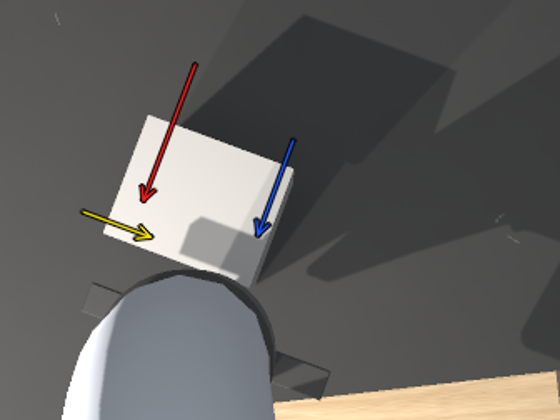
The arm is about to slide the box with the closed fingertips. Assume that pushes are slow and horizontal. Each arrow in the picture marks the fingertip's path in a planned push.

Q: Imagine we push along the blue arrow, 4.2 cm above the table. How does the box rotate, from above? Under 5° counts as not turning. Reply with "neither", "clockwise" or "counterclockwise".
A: clockwise
